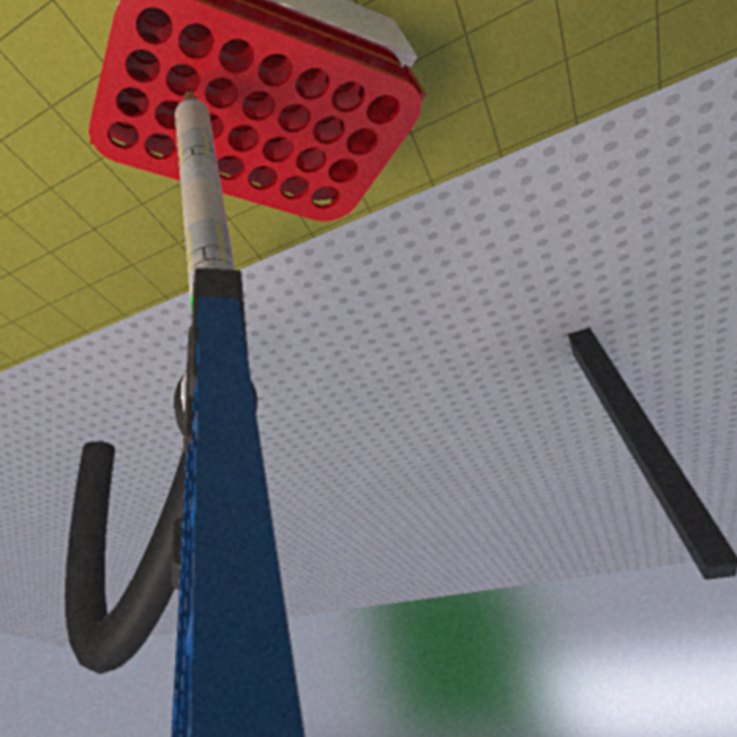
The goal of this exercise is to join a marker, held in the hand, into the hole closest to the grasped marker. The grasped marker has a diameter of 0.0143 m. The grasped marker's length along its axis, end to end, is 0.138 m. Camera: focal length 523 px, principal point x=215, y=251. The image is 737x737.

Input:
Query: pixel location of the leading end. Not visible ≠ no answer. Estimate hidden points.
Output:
x=189, y=90
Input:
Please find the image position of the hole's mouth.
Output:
x=182, y=80
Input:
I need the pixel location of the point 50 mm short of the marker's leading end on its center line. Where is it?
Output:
x=196, y=152
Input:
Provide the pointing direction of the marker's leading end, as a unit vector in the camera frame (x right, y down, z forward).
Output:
[-0.10, -0.70, 0.71]
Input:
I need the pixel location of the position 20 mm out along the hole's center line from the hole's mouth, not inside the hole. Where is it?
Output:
x=180, y=101
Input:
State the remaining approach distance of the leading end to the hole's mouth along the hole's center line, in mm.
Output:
8.6 mm
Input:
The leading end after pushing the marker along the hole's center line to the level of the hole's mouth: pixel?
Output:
x=189, y=81
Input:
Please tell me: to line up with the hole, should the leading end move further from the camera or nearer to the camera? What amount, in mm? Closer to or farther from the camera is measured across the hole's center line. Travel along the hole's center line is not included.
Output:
nearer, 0.2 mm
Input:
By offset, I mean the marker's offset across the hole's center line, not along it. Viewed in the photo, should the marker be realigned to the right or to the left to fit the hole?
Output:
Left
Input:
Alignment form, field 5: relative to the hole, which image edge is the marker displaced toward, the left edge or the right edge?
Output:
Right edge
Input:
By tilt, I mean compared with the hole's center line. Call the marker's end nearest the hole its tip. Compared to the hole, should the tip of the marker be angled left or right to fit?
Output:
Right.
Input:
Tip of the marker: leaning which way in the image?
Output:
Left
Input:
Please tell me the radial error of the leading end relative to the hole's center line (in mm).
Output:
3.2 mm
